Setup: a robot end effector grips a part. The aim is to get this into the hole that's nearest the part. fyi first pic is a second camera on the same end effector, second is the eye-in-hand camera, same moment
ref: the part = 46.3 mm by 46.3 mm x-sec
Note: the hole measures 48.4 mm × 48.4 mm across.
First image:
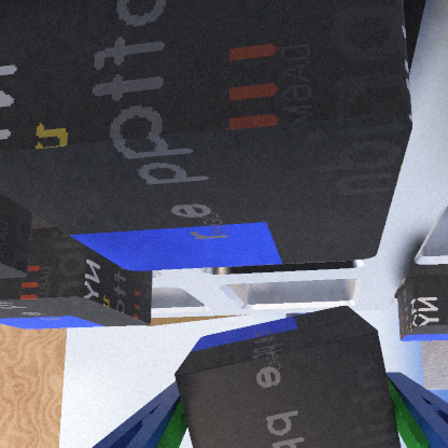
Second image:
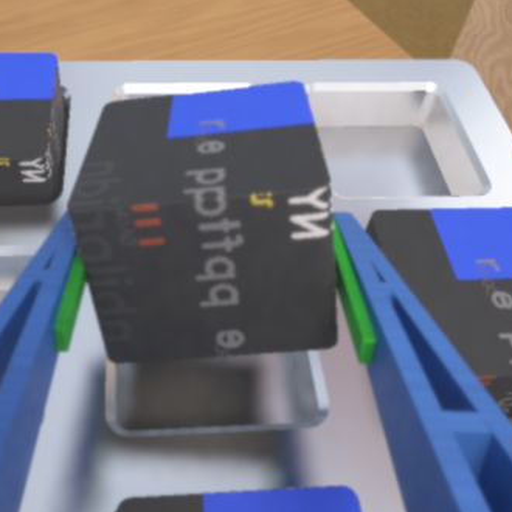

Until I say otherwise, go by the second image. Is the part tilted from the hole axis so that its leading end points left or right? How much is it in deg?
Right, 14 degrees

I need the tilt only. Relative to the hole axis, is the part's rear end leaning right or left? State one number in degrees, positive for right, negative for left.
-14

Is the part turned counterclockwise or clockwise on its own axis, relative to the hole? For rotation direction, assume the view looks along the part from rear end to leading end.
Clockwise

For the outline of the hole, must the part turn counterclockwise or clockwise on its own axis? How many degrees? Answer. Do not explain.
Counterclockwise, 5 degrees

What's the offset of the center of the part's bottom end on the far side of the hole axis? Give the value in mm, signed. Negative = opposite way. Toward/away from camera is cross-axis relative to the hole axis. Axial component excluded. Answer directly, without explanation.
-1.1

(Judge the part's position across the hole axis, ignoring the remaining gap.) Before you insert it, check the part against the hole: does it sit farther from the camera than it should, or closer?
Closer

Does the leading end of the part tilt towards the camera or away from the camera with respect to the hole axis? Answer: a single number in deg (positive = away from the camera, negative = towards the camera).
-17

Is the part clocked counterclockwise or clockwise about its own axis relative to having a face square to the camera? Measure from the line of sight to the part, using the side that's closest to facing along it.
Clockwise

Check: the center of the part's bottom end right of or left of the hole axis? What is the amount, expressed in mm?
Right, 0.6 mm
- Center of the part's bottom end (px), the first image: (273, 334)
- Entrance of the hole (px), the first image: (273, 247)
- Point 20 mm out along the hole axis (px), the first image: (275, 319)
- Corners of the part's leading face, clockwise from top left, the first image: (200, 336), (346, 304), (380, 331), (171, 376)
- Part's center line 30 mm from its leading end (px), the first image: (297, 441)
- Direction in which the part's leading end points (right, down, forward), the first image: [-0.22, -0.97, -0.11]
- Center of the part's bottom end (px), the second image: (220, 279)
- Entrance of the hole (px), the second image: (210, 326)
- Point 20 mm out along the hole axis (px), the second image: (217, 284)
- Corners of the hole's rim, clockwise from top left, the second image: (115, 248), (288, 244), (323, 418), (113, 428)
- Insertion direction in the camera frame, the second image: [-0.05, 0.69, 0.72]
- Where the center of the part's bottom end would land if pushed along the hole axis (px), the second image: (212, 330)
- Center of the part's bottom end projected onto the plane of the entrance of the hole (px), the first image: (272, 246)

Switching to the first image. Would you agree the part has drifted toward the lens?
Yes
